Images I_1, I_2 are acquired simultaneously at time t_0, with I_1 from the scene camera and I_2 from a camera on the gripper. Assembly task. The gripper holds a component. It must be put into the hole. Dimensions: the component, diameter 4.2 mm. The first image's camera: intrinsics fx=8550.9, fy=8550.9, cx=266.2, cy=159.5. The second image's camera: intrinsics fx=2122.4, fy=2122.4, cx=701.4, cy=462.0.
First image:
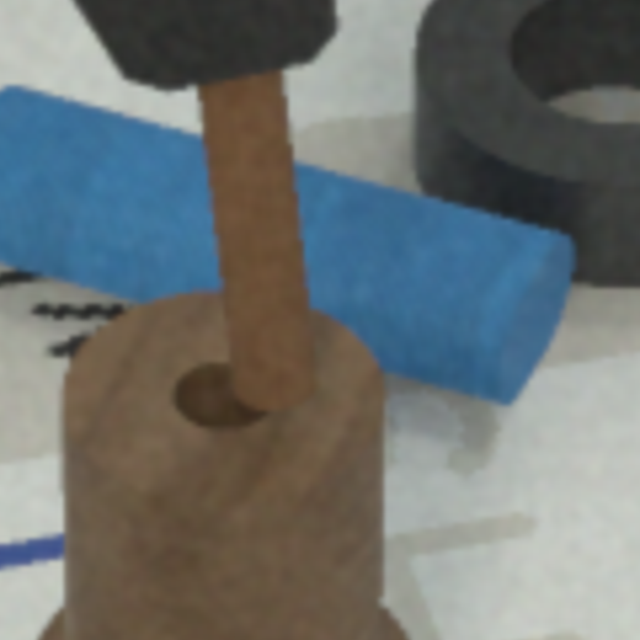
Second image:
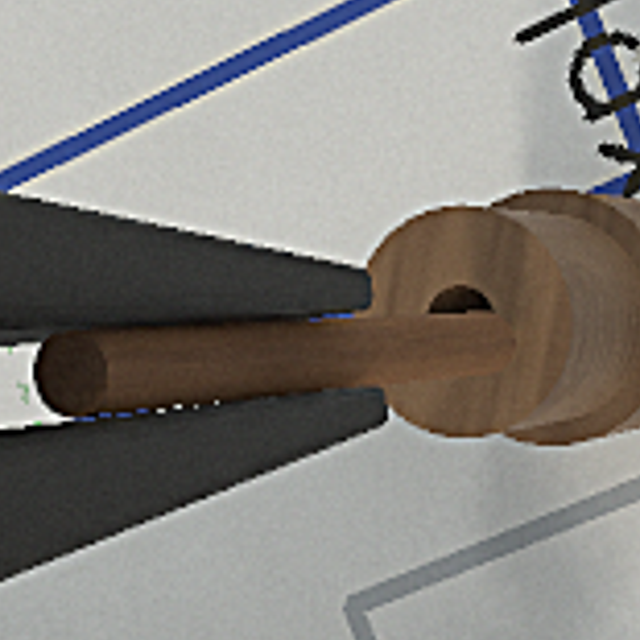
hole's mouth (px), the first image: (223, 395)
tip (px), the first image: (275, 382)
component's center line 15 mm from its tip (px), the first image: (248, 149)
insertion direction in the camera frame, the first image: [0.00, 0.77, 0.64]
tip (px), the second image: (487, 343)
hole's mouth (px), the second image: (460, 322)
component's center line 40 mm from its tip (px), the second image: (146, 368)
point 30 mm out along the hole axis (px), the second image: (269, 332)
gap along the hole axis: 2.4 mm
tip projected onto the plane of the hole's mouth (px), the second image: (499, 342)
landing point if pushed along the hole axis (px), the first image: (275, 418)
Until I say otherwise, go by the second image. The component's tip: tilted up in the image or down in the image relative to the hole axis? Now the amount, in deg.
0°
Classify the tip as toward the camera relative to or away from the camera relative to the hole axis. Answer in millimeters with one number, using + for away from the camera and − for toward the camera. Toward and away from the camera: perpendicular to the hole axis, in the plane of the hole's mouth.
-2.7
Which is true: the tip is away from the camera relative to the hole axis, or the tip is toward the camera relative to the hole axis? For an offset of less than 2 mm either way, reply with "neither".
toward
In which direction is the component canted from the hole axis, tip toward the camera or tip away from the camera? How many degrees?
toward, 5°
